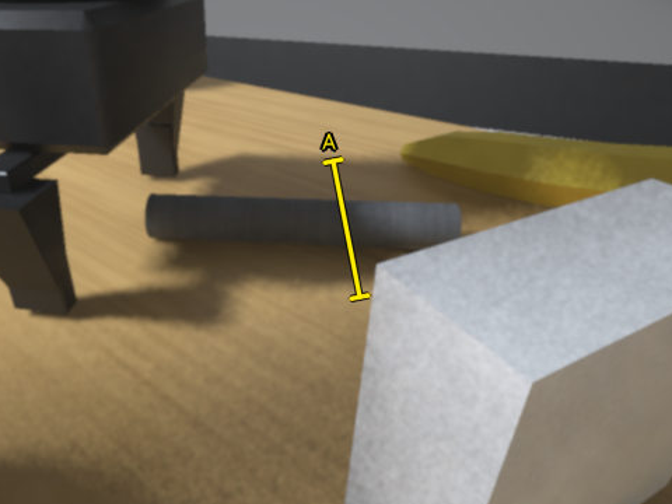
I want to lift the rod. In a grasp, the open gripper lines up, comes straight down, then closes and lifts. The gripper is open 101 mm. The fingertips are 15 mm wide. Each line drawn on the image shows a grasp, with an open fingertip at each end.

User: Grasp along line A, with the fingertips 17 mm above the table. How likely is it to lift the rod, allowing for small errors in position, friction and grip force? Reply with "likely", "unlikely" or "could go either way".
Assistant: unlikely
